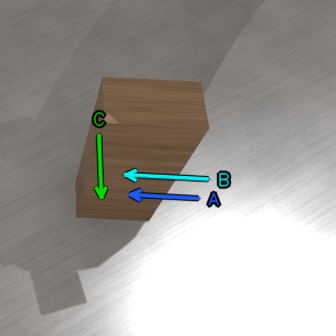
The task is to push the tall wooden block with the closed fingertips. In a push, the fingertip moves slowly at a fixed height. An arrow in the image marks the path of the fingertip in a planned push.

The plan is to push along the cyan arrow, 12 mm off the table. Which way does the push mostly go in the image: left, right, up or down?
left

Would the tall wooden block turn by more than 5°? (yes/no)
yes
